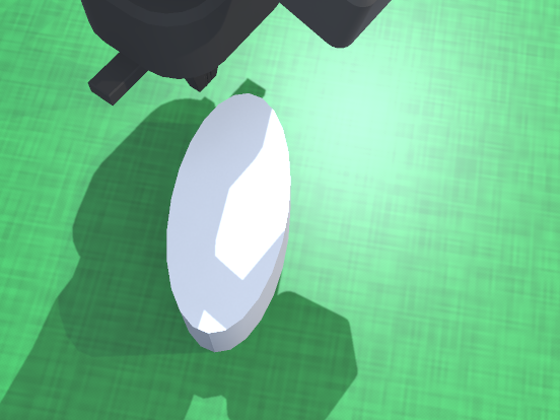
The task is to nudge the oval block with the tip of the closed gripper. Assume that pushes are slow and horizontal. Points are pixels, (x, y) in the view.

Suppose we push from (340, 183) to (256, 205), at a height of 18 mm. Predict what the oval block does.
It slides along with almost no turn.
